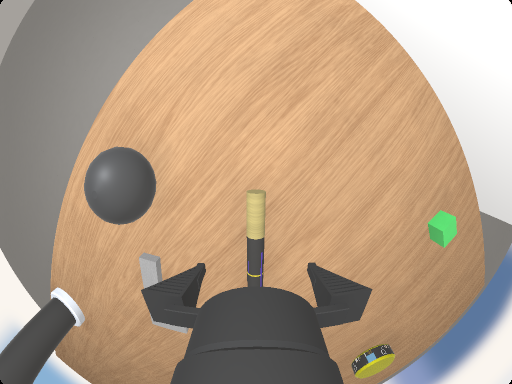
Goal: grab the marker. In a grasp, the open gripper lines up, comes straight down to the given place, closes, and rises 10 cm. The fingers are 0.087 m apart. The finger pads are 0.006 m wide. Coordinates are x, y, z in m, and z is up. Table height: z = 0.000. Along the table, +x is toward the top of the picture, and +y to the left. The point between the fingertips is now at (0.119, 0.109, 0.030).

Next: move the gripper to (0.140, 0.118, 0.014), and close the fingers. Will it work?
No.

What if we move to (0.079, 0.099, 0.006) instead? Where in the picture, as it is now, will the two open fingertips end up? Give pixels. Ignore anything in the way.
(223, 285) and (306, 284)

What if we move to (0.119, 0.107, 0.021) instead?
(210, 262) and (307, 261)

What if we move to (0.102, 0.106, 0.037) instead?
(209, 287) and (309, 286)

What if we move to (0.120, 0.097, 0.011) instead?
(222, 255) and (314, 253)

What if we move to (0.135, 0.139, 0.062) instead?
(153, 269) and (276, 275)

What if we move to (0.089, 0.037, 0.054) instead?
(291, 312) and (380, 298)

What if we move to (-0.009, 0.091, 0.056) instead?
(233, 365) and (310, 362)
